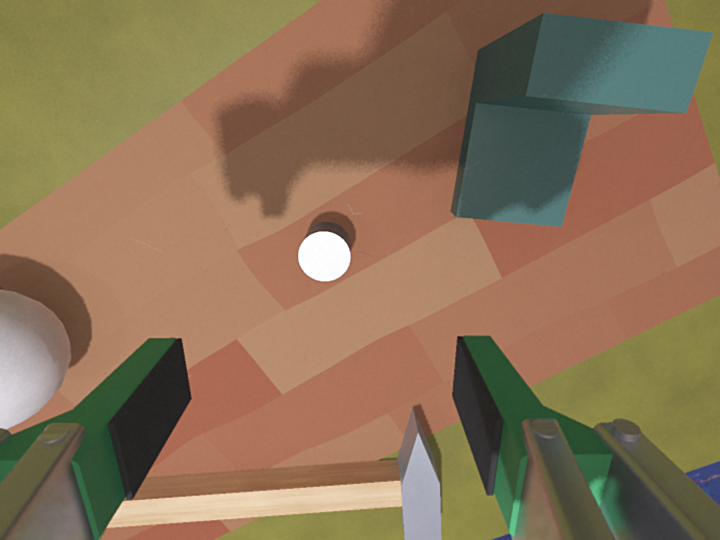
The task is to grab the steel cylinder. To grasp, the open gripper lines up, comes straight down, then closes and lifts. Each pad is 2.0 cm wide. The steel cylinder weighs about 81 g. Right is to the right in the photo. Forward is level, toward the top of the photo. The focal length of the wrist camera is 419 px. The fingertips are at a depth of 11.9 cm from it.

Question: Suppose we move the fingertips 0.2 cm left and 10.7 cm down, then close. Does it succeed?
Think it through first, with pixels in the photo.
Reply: Open fingertips: (261, 255) and (405, 254)
Their height above the table: 0.6 cm
Way in: clear.
The fingers overlap it by 1.6 cm from their tips.
Width at the pads: 2.4 cm
Once gripped, the pads press on it head-on.
Weight: about 81 g
Center of mass: (325, 250), 0.4 cm horizontally from the middle of where it's gripped
The pads can hold that.
Answer: Yes.
